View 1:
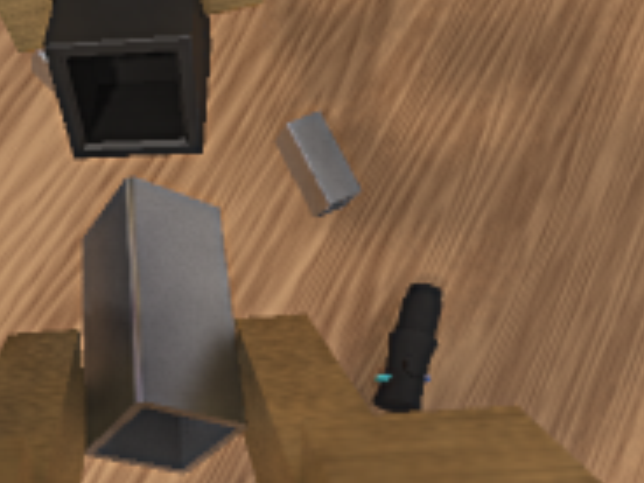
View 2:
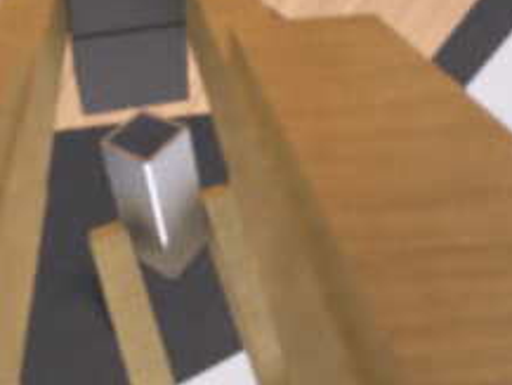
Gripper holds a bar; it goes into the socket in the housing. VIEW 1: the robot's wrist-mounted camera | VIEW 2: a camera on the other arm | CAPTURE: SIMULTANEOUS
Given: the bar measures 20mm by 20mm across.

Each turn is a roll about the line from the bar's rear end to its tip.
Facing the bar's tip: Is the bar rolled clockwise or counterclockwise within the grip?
Counterclockwise

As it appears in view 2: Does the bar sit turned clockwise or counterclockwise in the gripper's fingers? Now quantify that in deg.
Counterclockwise, 32°

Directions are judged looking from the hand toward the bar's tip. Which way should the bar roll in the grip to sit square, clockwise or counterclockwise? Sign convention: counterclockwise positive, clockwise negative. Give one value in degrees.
32
